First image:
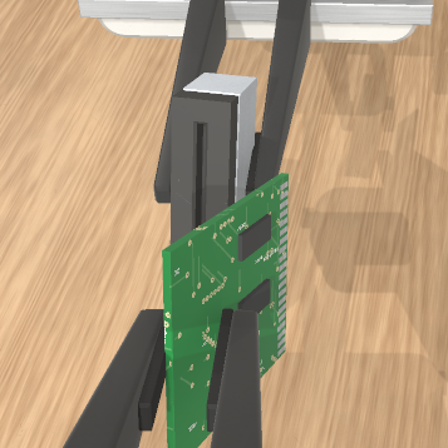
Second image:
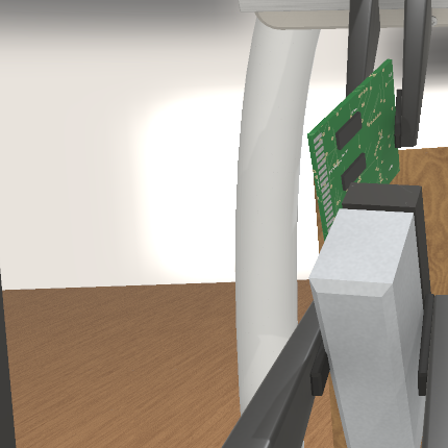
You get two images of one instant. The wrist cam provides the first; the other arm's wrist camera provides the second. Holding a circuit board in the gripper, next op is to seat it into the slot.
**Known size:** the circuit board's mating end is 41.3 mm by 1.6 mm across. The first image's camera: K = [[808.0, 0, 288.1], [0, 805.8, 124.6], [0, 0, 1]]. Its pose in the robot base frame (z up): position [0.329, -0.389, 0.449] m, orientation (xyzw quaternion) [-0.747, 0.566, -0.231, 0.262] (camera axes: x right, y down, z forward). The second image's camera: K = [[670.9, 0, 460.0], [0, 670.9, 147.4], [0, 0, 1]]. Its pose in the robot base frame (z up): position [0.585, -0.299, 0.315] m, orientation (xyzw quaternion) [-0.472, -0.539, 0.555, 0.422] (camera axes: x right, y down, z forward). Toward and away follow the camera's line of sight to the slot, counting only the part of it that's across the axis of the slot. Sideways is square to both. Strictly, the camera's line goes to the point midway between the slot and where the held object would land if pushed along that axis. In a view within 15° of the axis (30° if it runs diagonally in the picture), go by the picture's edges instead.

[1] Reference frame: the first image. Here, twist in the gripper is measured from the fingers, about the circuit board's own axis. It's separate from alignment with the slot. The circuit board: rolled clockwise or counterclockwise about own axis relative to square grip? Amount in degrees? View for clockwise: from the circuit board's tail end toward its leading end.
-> 0°
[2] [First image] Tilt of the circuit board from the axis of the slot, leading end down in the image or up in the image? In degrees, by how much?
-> 1° down
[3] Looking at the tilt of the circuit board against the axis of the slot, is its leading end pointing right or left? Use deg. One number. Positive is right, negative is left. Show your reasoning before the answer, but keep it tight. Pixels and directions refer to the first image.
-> Leading end at (283, 264)
30 mm back along its center line: (211, 327)
If it were straight, that would be at (251, 337)
The difference has a component of 40.8 px left
At about 5.41 px/mm, that's 40.8 / 5.41 = 7.5 mm
Its tail end leans asin(7.5 / 30) = 14° that way, so its leading end points right
Answer: 14
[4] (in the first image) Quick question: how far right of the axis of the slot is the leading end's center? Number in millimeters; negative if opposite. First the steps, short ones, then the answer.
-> Leading end at (283, 264), slot at (199, 204)
Gap along the axis ≈ 26.8 mm
Pushed straight in, it lands at (305, 216)
Its miss has a component of 106.5 px right
Scale that way ≈ 3.94 px/mm
Offset = 106.5 / 3.94 = 27.0 mm
Answer: 27.0
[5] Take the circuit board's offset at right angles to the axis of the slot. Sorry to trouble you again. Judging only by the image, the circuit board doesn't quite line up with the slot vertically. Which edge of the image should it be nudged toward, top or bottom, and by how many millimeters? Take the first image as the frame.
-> Top, 1.1 mm
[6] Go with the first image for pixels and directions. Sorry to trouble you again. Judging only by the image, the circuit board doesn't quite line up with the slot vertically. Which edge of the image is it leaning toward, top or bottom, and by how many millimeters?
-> Bottom, 1.1 mm
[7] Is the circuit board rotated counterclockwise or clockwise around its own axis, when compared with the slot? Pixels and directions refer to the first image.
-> Counterclockwise
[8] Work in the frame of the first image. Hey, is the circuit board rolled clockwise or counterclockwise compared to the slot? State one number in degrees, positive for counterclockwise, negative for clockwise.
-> 2
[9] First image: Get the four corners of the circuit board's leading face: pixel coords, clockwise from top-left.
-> (282, 173), (289, 174), (285, 350), (279, 348)
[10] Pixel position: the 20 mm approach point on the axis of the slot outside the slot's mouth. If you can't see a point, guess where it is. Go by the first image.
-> (173, 236)
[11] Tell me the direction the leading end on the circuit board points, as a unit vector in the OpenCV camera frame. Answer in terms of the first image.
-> [0.43, -0.23, 0.87]
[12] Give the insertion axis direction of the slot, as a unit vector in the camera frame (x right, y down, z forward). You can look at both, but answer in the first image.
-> [0.19, -0.27, 0.94]
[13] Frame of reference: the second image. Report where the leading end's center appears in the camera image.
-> (319, 199)
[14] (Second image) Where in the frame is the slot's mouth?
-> (398, 279)
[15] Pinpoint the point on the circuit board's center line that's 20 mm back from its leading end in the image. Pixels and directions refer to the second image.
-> (356, 158)
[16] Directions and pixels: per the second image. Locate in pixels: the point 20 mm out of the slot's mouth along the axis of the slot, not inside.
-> (414, 222)
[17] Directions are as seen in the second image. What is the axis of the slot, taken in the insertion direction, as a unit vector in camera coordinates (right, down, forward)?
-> [-0.13, 0.56, -0.82]
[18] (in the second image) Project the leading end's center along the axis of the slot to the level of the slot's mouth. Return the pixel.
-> (284, 271)
